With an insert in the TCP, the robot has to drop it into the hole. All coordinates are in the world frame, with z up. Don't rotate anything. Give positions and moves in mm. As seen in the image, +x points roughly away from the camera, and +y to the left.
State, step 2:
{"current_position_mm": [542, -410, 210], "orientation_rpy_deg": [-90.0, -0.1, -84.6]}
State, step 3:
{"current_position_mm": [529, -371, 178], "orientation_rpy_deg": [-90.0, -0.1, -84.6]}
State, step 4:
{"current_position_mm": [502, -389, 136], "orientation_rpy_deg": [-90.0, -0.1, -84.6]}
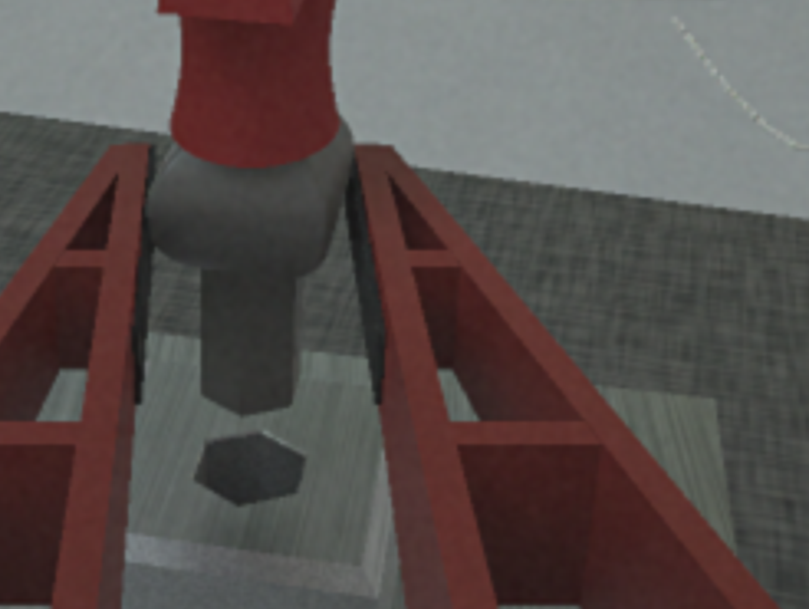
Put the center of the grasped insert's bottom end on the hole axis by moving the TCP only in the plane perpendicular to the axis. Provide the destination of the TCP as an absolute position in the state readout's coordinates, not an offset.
[502, -389, 136]

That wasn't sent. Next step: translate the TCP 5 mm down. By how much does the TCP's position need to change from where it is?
[0, 0, -5]

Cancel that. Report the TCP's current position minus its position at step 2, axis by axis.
[-40, 21, -74]

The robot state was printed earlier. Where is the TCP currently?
[502, -389, 136]
